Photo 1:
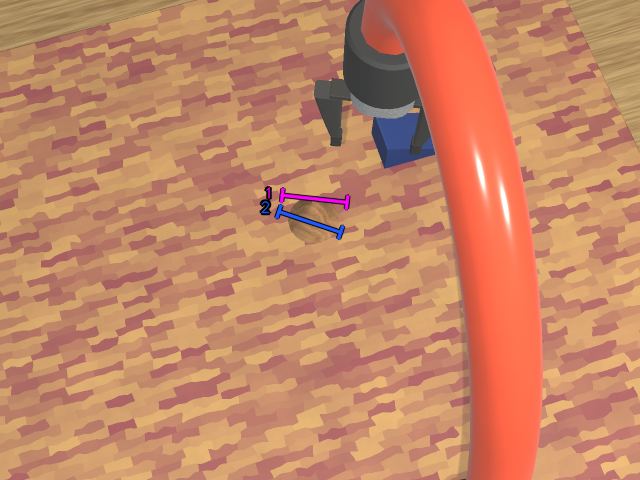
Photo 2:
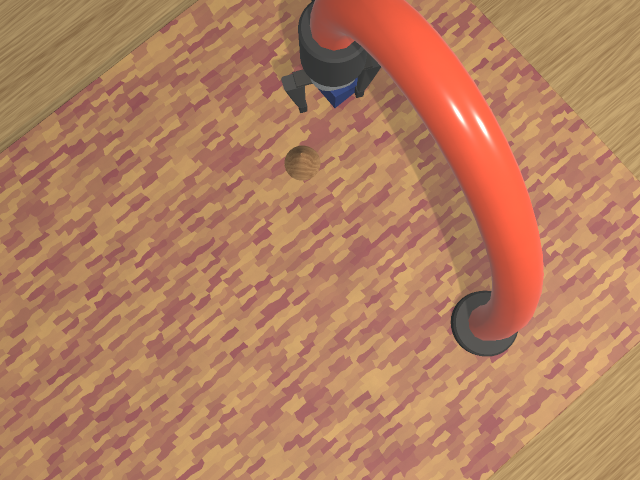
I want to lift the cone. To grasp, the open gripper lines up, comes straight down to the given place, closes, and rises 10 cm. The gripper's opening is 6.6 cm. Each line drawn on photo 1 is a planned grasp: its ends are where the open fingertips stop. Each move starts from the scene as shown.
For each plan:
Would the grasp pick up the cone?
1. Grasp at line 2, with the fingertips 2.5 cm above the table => No.
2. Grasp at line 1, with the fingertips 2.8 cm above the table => No.
